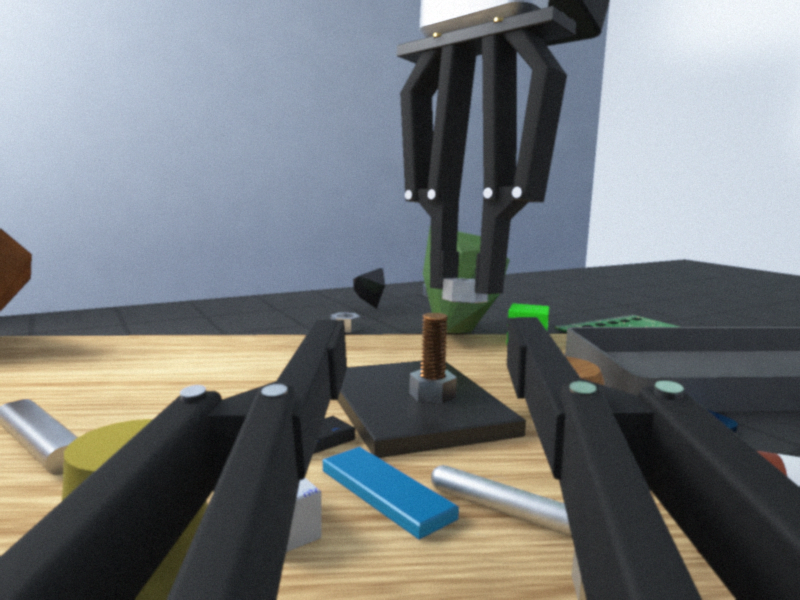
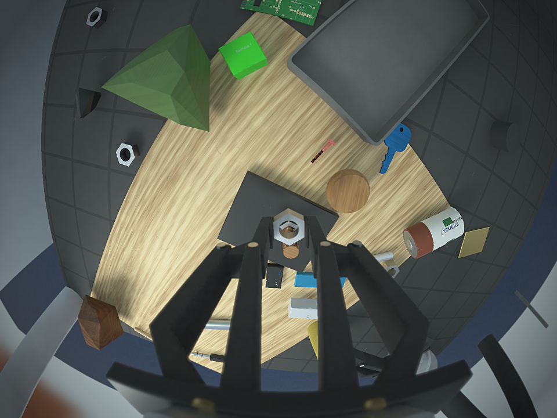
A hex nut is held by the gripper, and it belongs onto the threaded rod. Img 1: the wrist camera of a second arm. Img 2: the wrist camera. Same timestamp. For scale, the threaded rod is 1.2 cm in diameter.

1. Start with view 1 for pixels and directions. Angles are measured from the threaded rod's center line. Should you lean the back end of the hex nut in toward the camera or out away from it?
toward
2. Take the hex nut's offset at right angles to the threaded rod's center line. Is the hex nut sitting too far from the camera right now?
Yes
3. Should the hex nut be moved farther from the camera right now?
No
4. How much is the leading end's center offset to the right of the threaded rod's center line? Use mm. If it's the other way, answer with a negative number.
13.7
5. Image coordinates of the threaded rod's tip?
(435, 315)
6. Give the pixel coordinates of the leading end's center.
(464, 300)
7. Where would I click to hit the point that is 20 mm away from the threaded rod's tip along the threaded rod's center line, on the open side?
(436, 272)
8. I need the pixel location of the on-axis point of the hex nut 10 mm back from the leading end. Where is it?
(465, 280)
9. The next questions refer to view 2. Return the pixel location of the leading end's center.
(288, 223)
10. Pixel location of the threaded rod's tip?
(291, 252)
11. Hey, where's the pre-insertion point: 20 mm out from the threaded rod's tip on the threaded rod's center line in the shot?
(293, 269)
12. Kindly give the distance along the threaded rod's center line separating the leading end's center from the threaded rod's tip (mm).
3.2 mm
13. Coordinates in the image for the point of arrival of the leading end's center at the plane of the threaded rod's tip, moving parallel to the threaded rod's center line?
(288, 221)
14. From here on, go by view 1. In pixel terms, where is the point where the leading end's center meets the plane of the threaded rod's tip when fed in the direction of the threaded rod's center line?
(464, 306)
